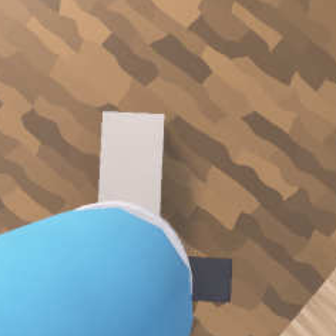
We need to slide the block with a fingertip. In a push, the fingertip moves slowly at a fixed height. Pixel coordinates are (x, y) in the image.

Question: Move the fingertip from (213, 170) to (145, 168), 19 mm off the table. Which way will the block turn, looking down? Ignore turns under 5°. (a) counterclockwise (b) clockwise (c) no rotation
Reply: c
